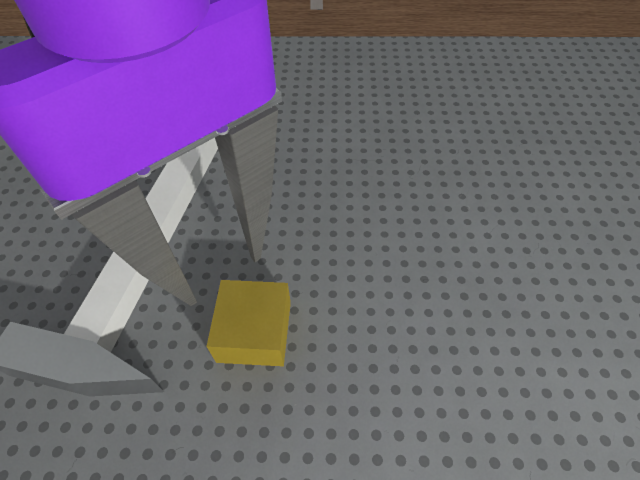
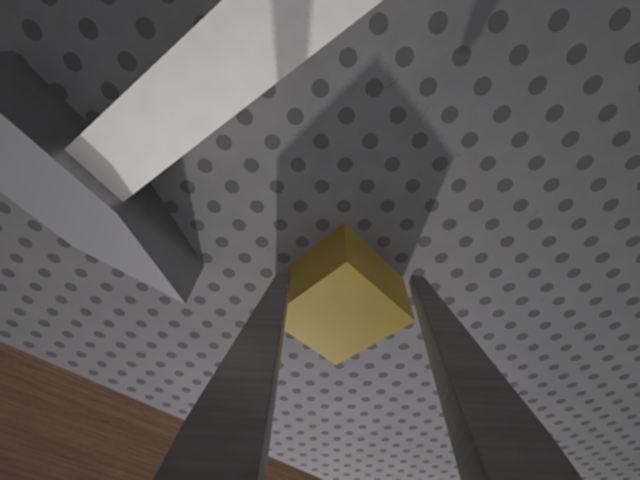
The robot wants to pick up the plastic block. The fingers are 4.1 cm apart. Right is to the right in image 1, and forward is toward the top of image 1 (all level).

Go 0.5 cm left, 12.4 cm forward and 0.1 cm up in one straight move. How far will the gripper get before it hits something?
All the way
